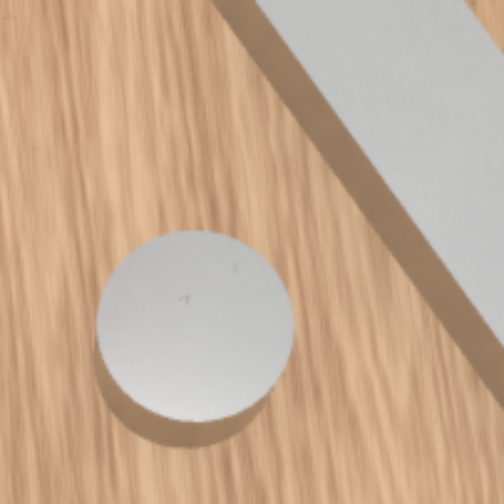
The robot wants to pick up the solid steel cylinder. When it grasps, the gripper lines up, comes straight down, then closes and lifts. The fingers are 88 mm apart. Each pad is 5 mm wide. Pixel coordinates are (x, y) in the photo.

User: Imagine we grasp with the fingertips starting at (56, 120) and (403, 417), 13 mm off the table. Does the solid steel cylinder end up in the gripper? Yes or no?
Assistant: No
